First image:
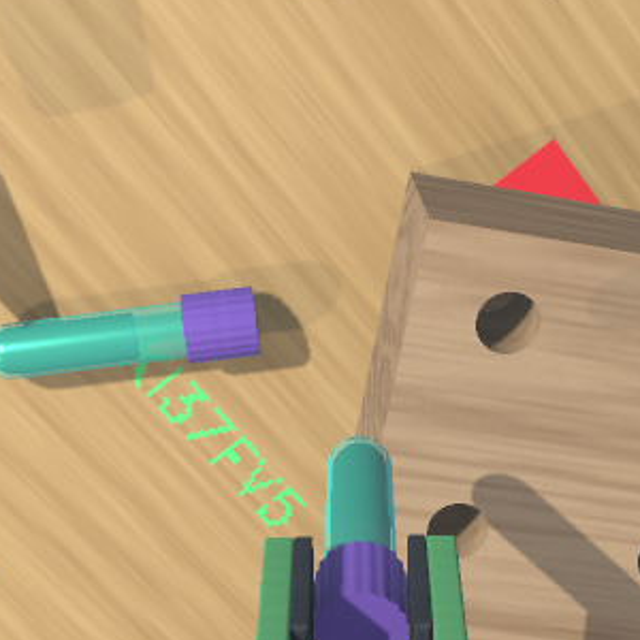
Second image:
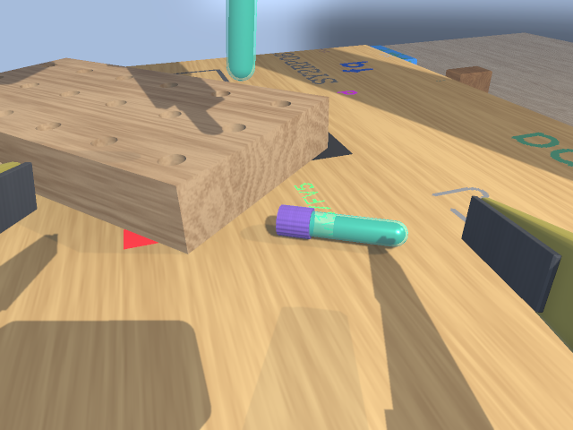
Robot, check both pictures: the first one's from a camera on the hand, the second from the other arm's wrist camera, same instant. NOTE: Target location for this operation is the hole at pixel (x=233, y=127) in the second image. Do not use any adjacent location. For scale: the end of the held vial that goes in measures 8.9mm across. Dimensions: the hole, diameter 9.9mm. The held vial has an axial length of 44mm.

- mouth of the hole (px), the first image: x=457, y=531
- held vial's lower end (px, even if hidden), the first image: x=359, y=454
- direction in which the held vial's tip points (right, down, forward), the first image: [-0.01, -0.52, 0.86]
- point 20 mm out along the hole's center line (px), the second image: x=229, y=77
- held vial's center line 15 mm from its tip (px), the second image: x=241, y=29
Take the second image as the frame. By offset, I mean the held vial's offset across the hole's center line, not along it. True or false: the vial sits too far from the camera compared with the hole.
False
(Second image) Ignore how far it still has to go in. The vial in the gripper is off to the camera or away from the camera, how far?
To the camera, 32 mm.
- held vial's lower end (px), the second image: x=240, y=80
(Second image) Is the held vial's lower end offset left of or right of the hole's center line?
right
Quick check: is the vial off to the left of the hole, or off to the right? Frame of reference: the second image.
It's off to the right.
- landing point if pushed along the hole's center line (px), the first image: x=344, y=381
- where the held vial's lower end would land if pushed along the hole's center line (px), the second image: x=246, y=159
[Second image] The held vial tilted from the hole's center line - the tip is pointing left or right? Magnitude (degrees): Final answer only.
5.4° left
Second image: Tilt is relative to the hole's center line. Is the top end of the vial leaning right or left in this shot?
Right.
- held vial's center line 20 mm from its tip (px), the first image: x=360, y=526
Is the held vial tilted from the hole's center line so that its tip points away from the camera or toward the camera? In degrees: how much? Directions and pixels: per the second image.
0.8° toward
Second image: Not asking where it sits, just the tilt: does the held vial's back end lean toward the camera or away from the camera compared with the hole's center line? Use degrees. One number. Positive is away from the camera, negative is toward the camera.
0.8
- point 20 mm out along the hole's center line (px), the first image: x=475, y=591
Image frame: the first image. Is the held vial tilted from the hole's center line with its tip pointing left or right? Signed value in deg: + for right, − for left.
5.0
